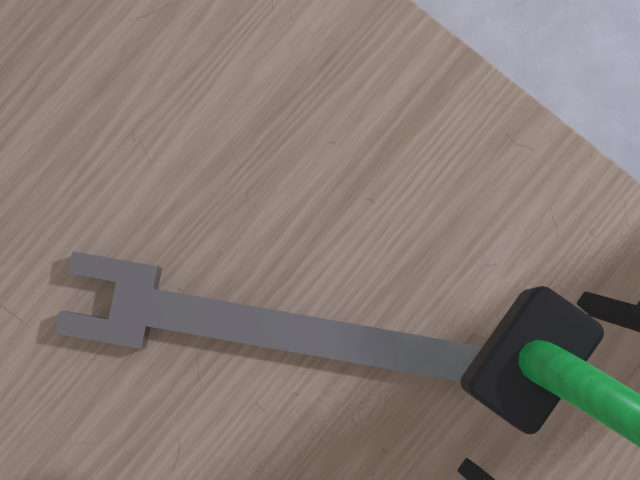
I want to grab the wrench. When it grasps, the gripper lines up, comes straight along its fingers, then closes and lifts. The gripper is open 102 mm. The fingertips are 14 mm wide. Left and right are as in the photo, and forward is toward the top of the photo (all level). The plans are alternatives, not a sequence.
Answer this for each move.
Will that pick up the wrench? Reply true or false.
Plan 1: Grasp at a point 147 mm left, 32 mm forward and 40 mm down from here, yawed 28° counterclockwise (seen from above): true
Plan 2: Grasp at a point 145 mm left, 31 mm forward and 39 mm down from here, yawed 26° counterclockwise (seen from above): true
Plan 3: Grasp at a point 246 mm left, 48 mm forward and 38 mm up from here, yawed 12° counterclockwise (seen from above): false
